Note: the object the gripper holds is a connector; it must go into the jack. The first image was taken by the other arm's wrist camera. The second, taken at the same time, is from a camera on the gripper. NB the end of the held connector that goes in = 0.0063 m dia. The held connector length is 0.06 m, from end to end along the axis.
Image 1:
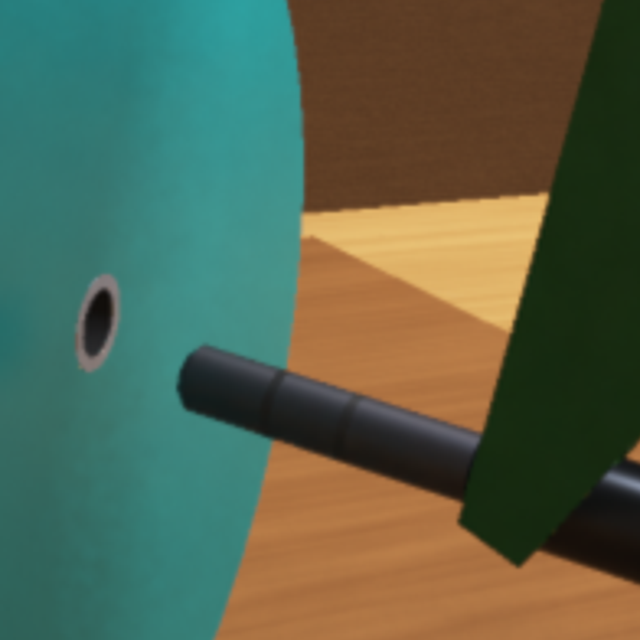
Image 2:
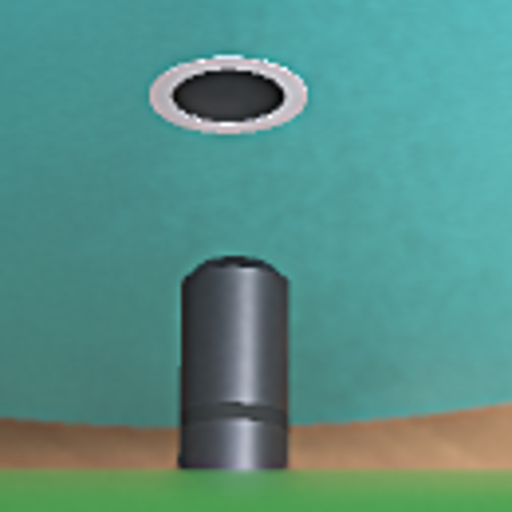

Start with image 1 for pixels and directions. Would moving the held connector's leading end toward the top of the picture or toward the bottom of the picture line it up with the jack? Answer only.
up
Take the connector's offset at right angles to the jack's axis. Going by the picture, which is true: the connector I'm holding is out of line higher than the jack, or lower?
lower
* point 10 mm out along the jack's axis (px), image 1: (193, 343)
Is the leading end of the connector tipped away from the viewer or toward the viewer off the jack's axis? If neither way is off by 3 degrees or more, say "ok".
ok
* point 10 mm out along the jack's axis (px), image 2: (231, 252)
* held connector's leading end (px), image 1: (188, 374)
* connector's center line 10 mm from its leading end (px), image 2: (233, 433)
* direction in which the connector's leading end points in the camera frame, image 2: [0.00, -0.97, 0.24]
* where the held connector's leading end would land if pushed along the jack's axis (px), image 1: (96, 354)
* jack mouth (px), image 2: (228, 96)
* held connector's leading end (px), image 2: (236, 268)
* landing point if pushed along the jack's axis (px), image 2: (233, 121)
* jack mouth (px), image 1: (97, 322)
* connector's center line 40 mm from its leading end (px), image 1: (595, 508)
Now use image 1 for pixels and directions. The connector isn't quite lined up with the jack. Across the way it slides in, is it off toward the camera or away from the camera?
away
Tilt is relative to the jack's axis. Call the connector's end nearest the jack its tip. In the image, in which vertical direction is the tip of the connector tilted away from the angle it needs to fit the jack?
Up
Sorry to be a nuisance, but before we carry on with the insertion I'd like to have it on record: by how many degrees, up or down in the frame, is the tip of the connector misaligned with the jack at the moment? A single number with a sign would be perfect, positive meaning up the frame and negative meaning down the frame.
+5.2°
